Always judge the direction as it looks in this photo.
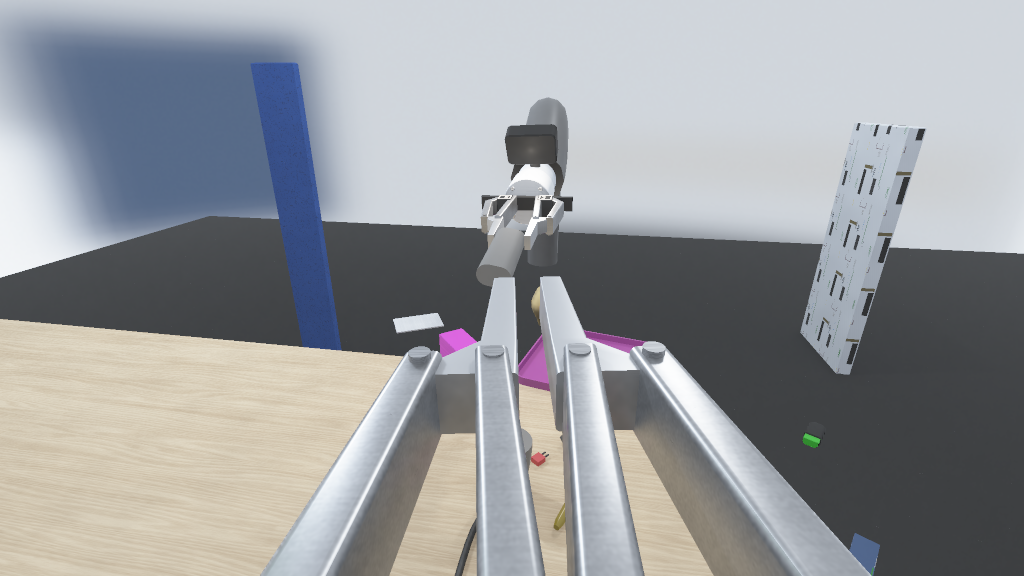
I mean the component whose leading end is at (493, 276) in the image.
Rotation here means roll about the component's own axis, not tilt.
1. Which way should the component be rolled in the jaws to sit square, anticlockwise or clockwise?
Anticlockwise
